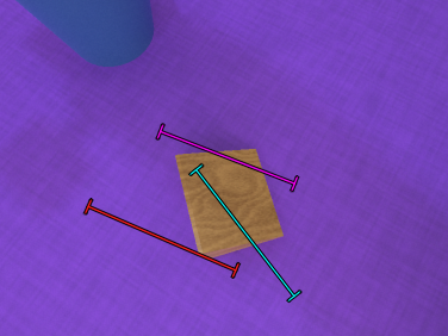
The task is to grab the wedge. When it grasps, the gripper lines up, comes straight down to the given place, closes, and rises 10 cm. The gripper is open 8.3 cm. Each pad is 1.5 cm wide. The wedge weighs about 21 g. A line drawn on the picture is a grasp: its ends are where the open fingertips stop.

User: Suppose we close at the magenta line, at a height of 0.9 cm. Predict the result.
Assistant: It slips out of the fingers as they lift.
